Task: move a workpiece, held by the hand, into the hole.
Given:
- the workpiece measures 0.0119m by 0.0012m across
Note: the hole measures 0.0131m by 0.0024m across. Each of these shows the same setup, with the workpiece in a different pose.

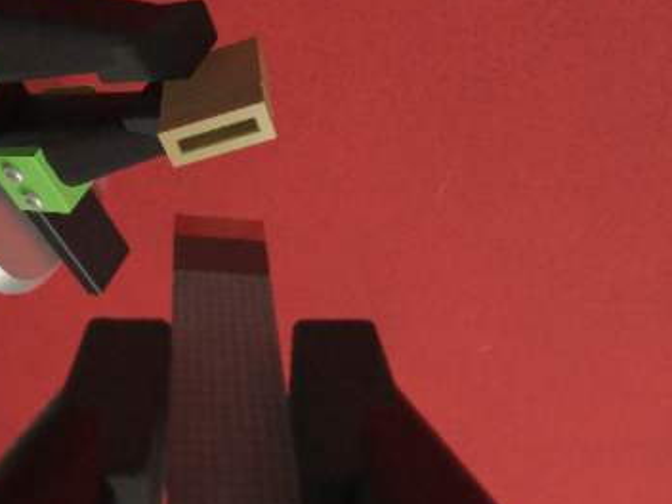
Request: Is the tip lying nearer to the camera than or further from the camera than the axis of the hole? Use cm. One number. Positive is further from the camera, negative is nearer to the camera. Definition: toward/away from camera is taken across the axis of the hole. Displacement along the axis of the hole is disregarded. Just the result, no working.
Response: -0.01

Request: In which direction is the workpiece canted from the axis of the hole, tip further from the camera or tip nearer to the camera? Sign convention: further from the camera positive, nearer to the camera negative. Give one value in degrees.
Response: 1
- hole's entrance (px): (217, 135)
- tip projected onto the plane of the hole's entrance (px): (218, 135)

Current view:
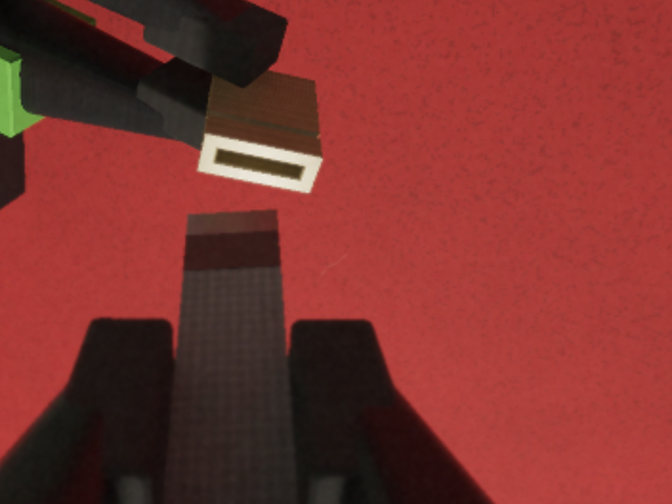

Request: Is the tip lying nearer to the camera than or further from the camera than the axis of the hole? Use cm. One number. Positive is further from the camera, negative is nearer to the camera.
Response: -0.11

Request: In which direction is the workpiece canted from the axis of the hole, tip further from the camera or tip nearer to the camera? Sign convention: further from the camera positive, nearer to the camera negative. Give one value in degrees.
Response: -1
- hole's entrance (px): (259, 164)
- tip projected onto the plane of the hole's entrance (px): (237, 157)

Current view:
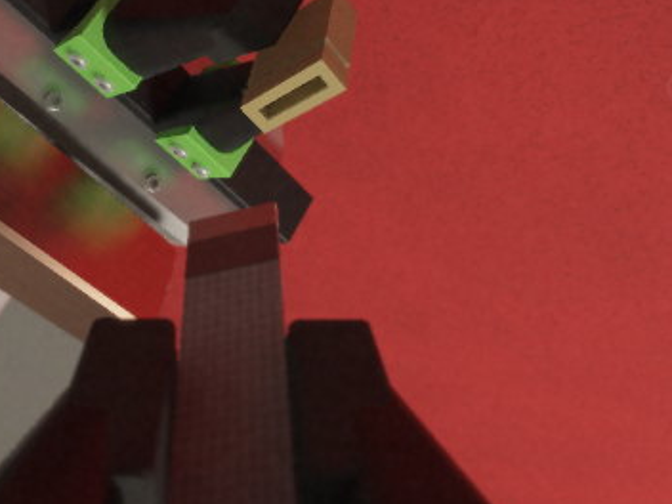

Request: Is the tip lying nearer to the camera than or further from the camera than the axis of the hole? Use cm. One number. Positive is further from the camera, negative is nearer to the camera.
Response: -0.34

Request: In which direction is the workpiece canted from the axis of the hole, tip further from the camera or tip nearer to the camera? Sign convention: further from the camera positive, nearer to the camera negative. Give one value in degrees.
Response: 9
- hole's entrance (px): (291, 99)
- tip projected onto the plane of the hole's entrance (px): (270, 76)

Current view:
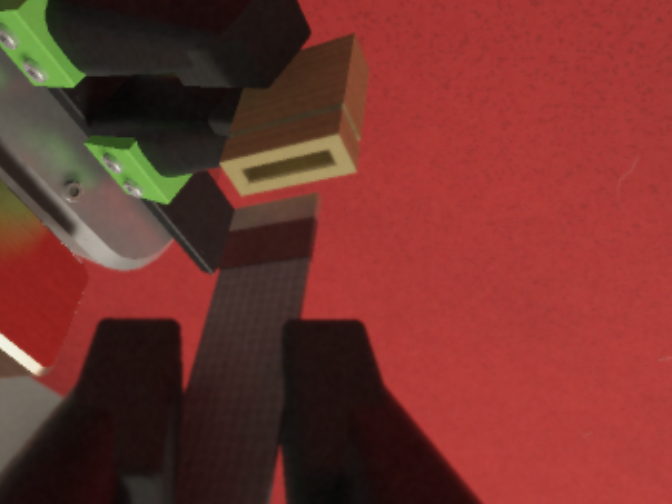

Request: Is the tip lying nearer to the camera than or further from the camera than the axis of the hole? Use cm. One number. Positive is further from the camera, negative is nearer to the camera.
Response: 0.00

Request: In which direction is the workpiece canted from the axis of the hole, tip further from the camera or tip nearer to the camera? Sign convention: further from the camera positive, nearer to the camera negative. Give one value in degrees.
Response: 0
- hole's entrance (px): (286, 167)
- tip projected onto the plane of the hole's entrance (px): (285, 167)

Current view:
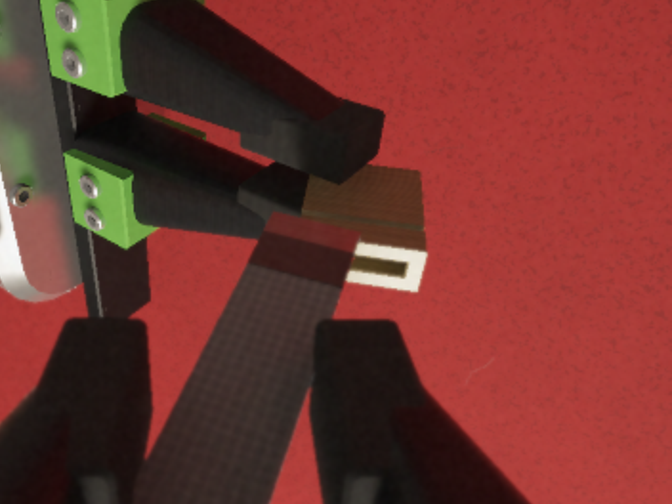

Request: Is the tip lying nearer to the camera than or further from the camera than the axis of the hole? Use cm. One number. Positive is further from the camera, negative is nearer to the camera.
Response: -0.67

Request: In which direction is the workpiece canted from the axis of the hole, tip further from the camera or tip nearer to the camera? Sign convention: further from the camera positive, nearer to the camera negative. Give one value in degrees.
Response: -8
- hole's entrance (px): (357, 263)
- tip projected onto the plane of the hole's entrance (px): (317, 218)

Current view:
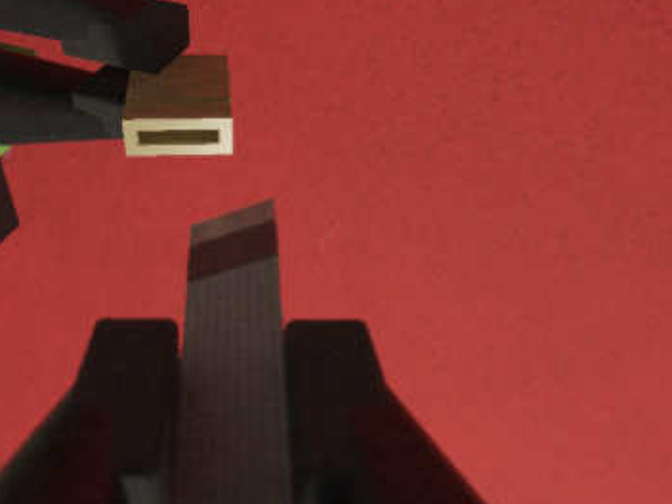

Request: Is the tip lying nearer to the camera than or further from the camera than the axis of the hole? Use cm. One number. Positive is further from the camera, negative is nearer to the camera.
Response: -0.29

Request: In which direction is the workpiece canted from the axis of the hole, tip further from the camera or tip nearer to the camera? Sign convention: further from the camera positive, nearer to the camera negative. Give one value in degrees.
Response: -2
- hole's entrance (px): (178, 137)
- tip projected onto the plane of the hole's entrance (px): (226, 122)

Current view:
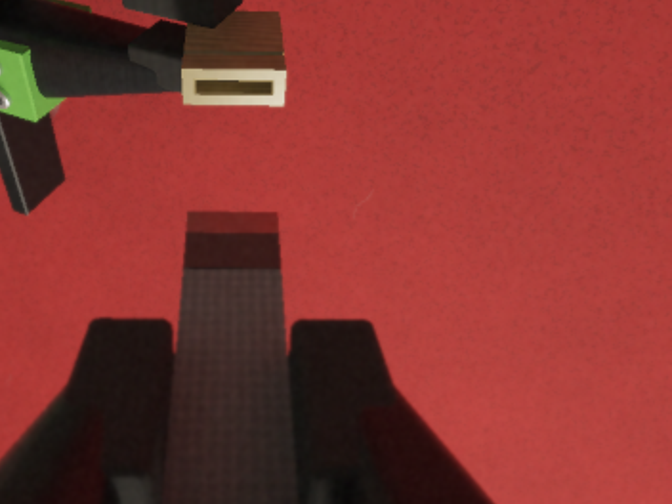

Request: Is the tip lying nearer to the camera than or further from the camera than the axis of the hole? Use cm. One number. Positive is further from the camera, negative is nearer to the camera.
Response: 0.00

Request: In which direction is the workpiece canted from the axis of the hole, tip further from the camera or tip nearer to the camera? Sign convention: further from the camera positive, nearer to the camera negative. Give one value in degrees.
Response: 0
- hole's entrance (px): (233, 87)
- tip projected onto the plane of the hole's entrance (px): (233, 87)

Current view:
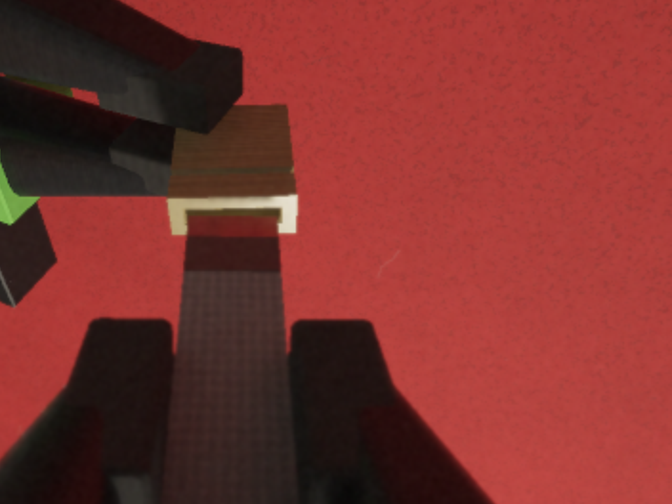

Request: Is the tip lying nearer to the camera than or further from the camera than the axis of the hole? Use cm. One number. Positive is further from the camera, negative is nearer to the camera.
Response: -0.17

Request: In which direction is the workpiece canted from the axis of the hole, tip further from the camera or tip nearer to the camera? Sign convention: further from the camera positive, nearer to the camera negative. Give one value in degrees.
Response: 2
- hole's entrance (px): (233, 216)
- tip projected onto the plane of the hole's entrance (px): (232, 207)
